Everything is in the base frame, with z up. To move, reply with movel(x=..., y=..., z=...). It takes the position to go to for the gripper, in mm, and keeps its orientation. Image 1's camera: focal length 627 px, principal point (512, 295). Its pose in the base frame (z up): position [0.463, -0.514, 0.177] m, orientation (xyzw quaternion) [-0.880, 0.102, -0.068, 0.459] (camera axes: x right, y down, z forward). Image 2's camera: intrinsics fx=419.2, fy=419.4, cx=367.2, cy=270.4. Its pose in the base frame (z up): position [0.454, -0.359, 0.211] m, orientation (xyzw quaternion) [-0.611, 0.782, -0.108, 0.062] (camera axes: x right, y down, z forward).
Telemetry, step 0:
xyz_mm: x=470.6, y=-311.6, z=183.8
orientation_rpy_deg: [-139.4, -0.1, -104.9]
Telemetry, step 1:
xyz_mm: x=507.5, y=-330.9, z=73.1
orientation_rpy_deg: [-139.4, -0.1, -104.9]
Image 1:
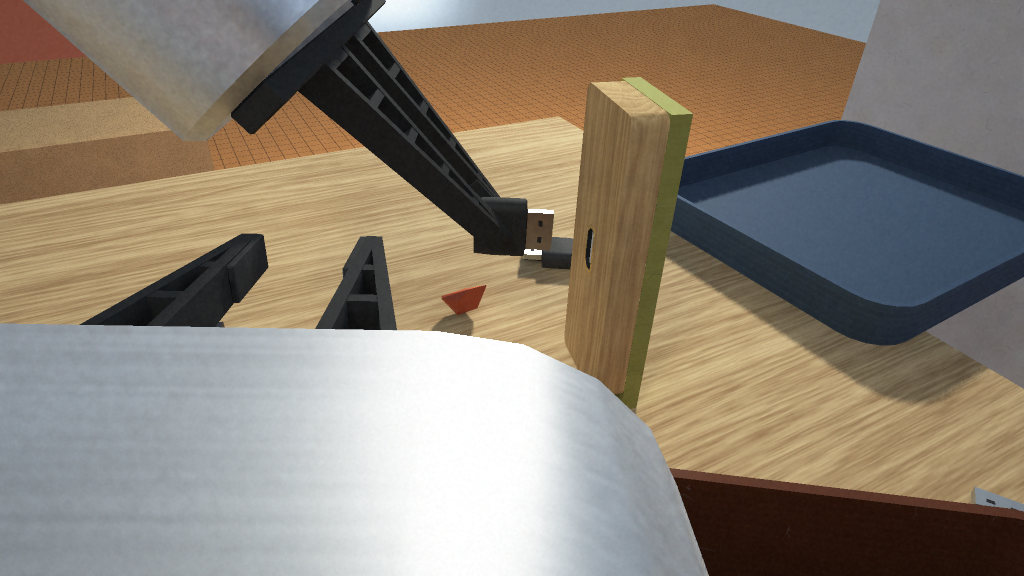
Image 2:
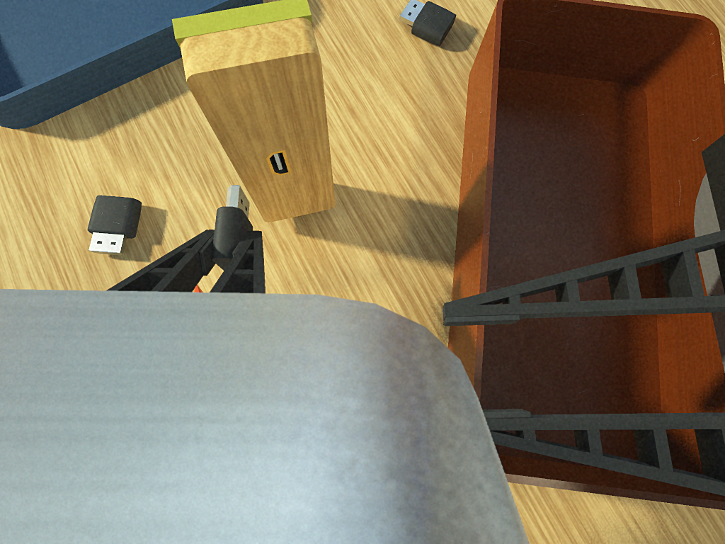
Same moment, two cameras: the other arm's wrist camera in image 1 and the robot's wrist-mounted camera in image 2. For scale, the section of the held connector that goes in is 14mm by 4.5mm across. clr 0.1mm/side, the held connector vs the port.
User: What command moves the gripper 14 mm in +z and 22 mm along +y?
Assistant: movel(x=507.5, y=-308.9, z=87.1)
